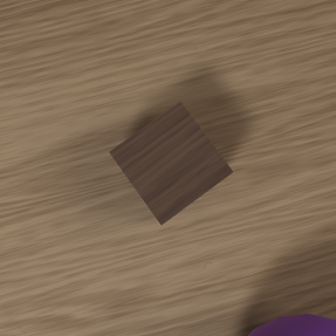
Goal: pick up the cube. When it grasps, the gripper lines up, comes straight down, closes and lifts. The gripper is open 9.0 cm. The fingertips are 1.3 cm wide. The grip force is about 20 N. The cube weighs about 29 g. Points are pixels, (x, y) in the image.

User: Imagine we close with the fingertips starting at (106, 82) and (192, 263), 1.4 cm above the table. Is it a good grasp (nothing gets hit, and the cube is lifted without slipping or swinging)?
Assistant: Yes
